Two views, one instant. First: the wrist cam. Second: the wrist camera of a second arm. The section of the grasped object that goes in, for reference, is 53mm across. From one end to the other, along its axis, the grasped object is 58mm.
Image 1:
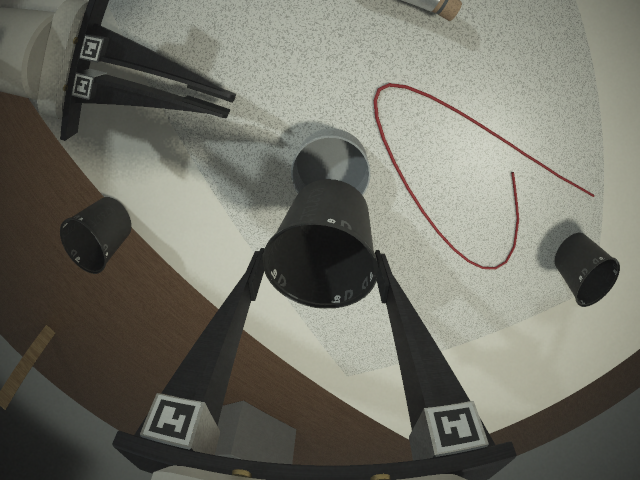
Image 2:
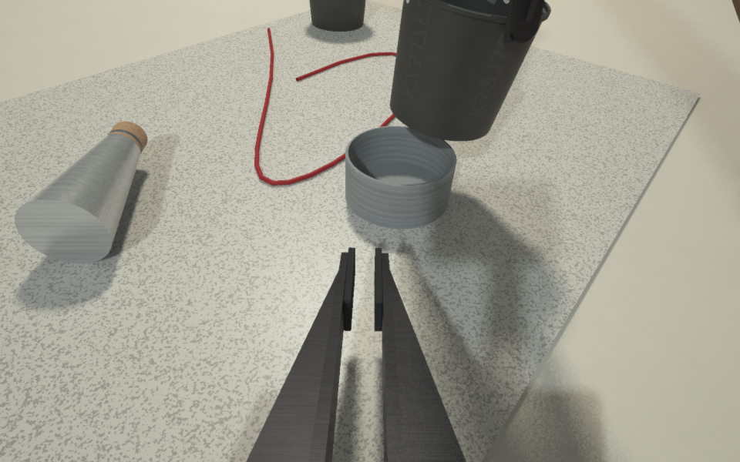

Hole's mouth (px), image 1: [330, 174]
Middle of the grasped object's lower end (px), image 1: [330, 213]
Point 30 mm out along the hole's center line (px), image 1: [328, 191]
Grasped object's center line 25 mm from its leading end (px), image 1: [326, 234]
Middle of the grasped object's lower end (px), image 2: [440, 112]
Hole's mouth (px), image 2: [401, 153]
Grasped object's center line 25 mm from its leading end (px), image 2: [454, 65]
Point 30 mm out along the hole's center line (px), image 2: [406, 99]
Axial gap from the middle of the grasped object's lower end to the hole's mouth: 18.5 mm
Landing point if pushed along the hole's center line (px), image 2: [435, 144]
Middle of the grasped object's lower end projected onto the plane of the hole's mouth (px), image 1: [331, 201]
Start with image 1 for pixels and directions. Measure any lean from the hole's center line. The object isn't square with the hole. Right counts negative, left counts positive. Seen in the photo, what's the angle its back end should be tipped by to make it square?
-3.4°
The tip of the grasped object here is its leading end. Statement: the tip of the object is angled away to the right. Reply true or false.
true
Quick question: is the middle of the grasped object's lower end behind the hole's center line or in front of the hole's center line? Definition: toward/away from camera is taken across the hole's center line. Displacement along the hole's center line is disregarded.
Behind
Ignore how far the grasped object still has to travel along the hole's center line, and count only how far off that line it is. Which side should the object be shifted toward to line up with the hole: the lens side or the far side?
the lens side
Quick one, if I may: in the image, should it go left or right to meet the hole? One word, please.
left
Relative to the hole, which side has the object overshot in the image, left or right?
Right
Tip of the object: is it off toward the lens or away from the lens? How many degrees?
Toward the lens, 6.2°
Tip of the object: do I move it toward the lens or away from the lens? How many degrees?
Away from the lens, 6.2°
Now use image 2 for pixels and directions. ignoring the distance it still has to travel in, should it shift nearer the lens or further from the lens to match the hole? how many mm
nearer the lens, 12.7 mm
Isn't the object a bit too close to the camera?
No
